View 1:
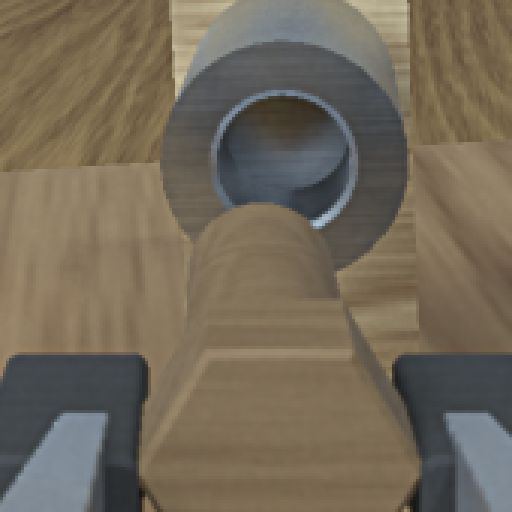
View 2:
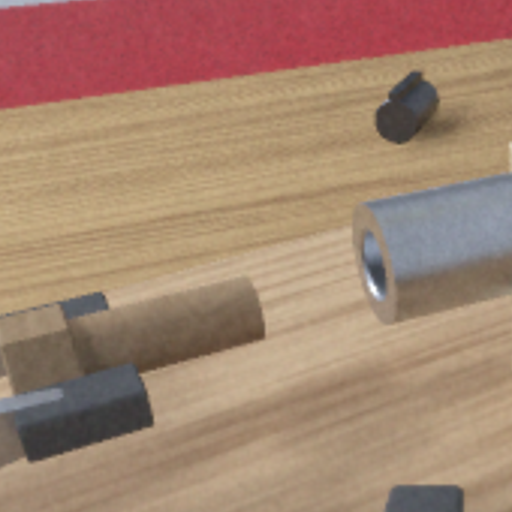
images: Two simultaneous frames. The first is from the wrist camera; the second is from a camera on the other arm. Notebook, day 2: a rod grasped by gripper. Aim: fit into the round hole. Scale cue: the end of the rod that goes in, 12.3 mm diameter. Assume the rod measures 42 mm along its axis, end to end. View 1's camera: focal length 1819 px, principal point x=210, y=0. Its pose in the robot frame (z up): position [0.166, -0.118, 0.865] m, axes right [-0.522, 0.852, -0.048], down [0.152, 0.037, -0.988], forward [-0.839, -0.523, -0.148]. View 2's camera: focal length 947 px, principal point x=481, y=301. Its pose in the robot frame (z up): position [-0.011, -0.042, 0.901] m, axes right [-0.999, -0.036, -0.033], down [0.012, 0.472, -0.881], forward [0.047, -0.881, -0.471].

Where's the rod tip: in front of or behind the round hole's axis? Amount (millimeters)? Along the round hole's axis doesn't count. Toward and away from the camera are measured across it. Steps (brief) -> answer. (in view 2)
View 2: tip at x=253, y=307, round hole at x=373, y=264
View 1: tip at x=260, y=274, round hole at x=283, y=163
Let g be the gap along the axis, d the offset away from view 2's camera, and s the offset downward in view 2
s ≈ 2.7 mm
In view 2 it looks 23.1 mm out along the axis: 0.96 g + 0.27 d = 23.1
In view 1 it looks -0.9 mm across the axis (right is positive): -0.82 d + 0.58 s = -0.9
Solving: g = 23.2 mm, d = 3.0 mm
Answer: Behind, 3.0 mm
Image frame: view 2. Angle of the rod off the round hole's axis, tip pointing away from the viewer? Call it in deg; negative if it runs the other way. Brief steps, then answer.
If it were straight, the rod would be seen about 82° from end-on
It's seen about 78° from end-on
Its tail end leans 82 - 78 = 4° toward the viewer, so its tip points away from the viewer
Answer: 4
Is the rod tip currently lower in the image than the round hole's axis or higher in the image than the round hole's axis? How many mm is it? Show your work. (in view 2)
Tip at x=253, y=307, round hole at x=373, y=264
Gap along the axis ≈ 23.1 mm
Pushed straight in, it lands at x=372, y=279
Its miss has a component of 14.3 px toward the bottom of the picture
Scale that way ≈ 5.23 px/mm
Offset = 14.3 / 5.23 = 2.7 mm
Answer: Lower, 2.7 mm
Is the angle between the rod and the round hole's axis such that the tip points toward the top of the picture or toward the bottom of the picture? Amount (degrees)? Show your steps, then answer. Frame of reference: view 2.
Tip at x=253, y=307
30 mm back along its center line: x=83, y=352
If it were straight, that would be at x=81, y=348
The difference has a component of 4.8 px toward the bottom of the picture
At about 5.83 px/mm, that's 4.8 / 5.83 = 0.8 mm
Its tail end leans asin(0.8 / 30) = 2° that way, so its tip points toward the top of the picture
Answer: Up, 2 deg
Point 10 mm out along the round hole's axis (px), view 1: x=280, y=189
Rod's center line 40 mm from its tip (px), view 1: x=278, y=463
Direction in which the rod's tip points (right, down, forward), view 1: [0.00, -0.15, 0.99]
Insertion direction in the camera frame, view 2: [0.90, -0.23, 0.37]
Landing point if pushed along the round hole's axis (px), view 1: x=269, y=202
